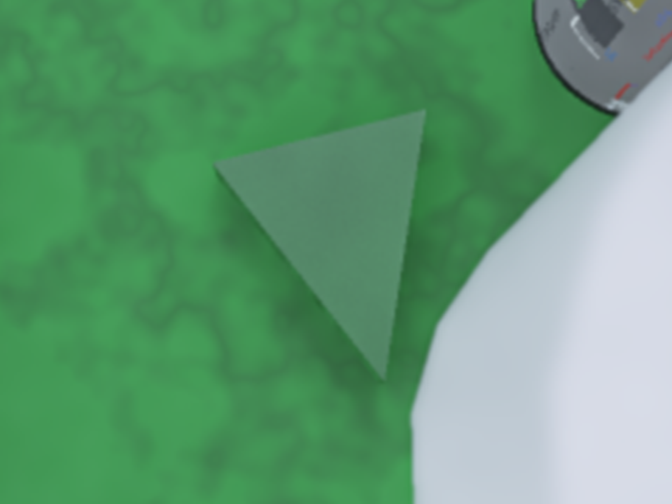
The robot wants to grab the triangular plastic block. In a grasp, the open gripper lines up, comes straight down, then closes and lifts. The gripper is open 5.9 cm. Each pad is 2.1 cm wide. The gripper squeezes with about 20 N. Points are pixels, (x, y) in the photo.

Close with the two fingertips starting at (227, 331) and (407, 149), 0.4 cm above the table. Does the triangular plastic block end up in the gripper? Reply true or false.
false
